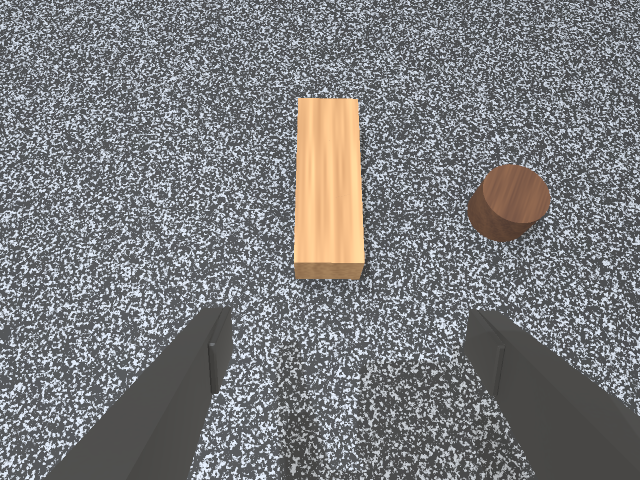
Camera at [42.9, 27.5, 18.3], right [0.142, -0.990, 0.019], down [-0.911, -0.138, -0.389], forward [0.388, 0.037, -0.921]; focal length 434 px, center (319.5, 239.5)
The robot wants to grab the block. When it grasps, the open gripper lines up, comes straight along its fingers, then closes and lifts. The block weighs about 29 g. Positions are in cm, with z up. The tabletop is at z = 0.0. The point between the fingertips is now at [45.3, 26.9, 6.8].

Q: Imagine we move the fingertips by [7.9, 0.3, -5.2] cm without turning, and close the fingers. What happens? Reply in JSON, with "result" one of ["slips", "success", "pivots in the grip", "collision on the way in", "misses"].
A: {"result": "success"}

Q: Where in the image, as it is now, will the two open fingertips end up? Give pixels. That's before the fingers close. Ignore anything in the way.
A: [283, 175] and [422, 178]

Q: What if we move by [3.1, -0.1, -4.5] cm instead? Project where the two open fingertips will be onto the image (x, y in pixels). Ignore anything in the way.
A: [272, 272] and [432, 273]
